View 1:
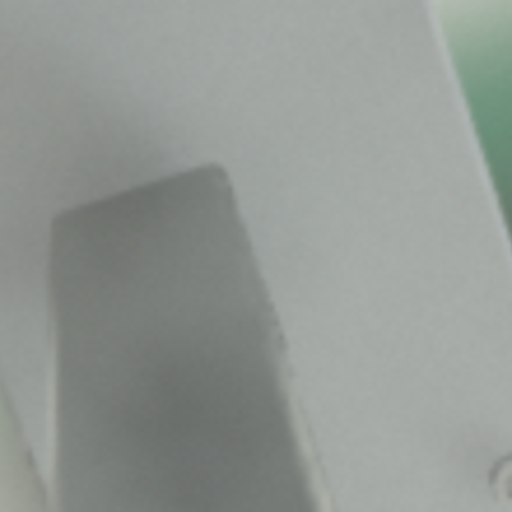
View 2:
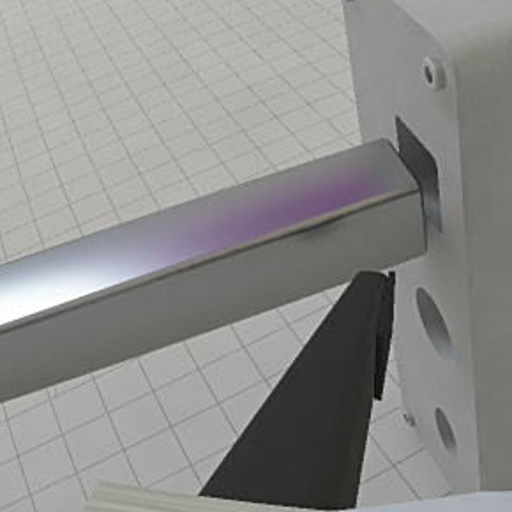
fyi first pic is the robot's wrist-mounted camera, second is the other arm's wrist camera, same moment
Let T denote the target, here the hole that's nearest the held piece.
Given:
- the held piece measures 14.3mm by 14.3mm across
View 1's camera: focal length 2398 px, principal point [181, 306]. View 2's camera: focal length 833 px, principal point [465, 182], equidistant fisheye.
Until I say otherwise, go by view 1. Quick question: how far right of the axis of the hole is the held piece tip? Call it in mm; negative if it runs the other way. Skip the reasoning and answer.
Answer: -0.7

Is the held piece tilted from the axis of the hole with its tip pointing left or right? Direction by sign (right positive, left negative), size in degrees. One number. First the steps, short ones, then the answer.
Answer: Tip at [162, 272]
50 mm back along its center line: [200, 493]
If it were straight, that would be at [173, 502]
The difference has a component of 27.4 px right
At about 17.42 px/mm, that's 27.4 / 17.42 = 1.6 mm
Its rear end leans asin(1.6 / 50) = 2° that way, so its tip points left
Answer: -2

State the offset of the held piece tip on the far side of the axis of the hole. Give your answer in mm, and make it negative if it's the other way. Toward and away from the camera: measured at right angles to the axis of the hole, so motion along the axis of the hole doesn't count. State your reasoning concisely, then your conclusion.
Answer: View 1: tip at [162, 272], hole at [174, 305]
View 2: tip at [407, 194], hole at [418, 174]
Let g be the gap along the axis, d the offset away from view 1's camera, and s the offset to the right in view 1
s ≈ -0.7 mm
In view 1 it looks -2.6 mm out along the axis: 0.28 g + 0.96 d + 0.01 s = -2.6
In view 2 it looks 2.6 mm out along the axis: 0.95 g - 0.25 d + 0.17 s = 2.6
Solving: g = 2.0 mm, d = -3.3 mm
Answer: -3.3

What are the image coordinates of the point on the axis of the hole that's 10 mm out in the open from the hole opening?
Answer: [176, 342]

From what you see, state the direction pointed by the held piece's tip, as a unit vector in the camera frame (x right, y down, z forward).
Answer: [-0.05, -0.27, 0.96]

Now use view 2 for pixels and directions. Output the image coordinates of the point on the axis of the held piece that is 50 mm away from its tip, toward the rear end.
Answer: [95, 301]

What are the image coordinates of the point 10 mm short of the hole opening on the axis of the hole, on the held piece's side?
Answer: [358, 195]

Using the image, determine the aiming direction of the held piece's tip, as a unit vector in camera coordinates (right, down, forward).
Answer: [0.90, -0.31, 0.32]

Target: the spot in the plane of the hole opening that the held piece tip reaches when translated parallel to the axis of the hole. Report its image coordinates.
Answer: [419, 190]

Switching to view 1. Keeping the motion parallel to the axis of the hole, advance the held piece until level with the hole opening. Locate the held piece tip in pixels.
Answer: [162, 265]

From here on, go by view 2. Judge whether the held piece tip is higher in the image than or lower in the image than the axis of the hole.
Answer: Lower
